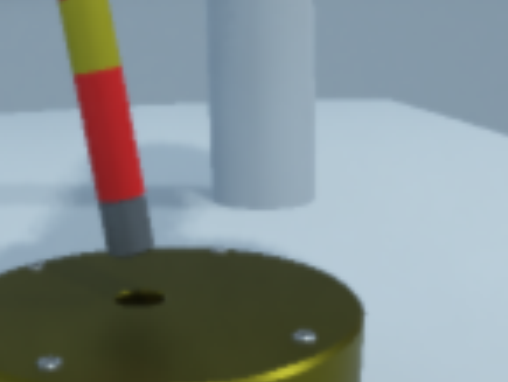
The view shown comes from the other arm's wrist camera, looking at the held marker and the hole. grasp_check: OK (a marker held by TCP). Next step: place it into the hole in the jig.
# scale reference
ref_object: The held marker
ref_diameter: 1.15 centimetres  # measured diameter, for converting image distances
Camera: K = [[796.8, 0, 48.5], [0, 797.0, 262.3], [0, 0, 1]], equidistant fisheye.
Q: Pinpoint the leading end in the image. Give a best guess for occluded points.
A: x=131, y=251
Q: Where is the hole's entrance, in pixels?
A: x=140, y=298
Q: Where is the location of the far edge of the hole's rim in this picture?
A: x=139, y=290
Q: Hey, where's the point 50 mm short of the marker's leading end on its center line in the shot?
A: x=91, y=43
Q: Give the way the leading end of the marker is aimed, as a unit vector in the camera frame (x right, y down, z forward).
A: [0.20, 0.95, 0.26]
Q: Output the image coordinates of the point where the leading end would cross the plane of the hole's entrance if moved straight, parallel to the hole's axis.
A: x=133, y=301
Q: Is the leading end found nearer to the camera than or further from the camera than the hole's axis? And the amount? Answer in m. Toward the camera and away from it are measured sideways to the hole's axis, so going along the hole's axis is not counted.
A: Unclear from this view: probably between 0.0090 m nearer and 0.0030 m further. A closer look or another angle would help.
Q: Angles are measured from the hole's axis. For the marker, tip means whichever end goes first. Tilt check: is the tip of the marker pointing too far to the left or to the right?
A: right
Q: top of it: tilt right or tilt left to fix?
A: right
